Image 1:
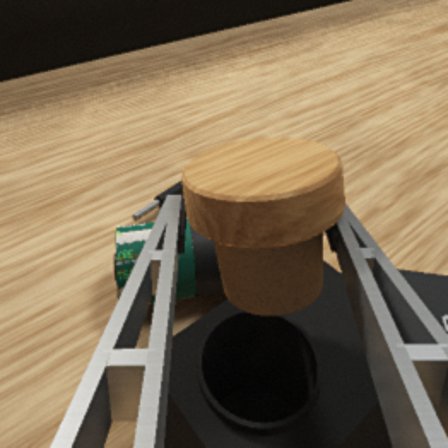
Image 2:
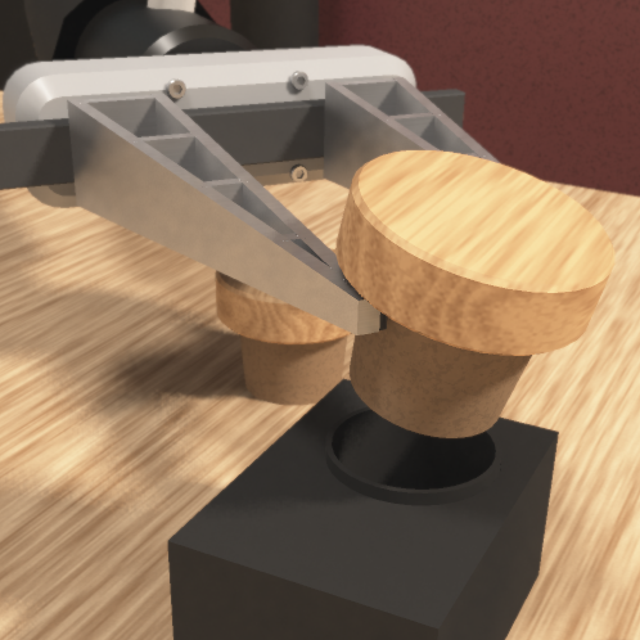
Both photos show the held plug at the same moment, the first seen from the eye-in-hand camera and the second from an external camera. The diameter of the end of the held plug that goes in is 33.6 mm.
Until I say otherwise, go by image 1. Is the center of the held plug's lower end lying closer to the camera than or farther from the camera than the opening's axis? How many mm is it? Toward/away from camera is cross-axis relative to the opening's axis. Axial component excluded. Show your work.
Image 1: leading end at [272, 281], opening at [258, 360]
Image 2: leading end at [425, 386], opening at [413, 444]
Let g be the gap along the axis, d the offset away from image 1's camera, and s the offset to the right in image 1
s ≈ 2.9 mm
In image 1 it looks 20.5 mm out along the axis: 0.6 g + 0.8 d - 0.01 s = 20.5
In image 2 it looks 11.2 mm out along the axis: 0.86 g - 0.47 d - 0.2 s = 11.2
Solving: g = 19.7 mm, d = 10.9 mm
=> 10.9 mm farther

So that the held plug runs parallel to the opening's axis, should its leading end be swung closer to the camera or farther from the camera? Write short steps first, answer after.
If it were straight, the held plug would be seen about 44° from end-on
It's seen about 56° from end-on
Its upper end leans 56 - 44 = 12° farther from the camera, so its leading end points closer to the camera
=> Farther

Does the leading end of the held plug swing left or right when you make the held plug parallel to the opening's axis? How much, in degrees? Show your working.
Leading end at [272, 281]
30 mm back along its center line: [263, 188]
If it were straight, that would be at [277, 199]
The difference has a component of 15.1 px left
At about 3.46 px/mm, that's 15.1 / 3.46 = 4.4 mm
Its upper end leans asin(4.4 / 30) = 8° that way, so its leading end points right
=> 8° left

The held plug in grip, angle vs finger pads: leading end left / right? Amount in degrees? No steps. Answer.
6° right
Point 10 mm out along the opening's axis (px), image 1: [260, 335]
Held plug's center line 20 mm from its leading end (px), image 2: [455, 299]
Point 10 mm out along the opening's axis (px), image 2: [416, 402]
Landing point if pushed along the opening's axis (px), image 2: [419, 473]
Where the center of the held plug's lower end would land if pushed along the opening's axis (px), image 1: [270, 329]

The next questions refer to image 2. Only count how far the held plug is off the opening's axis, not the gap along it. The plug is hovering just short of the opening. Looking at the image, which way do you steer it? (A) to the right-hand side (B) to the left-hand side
B

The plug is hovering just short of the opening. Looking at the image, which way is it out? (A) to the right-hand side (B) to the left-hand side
A
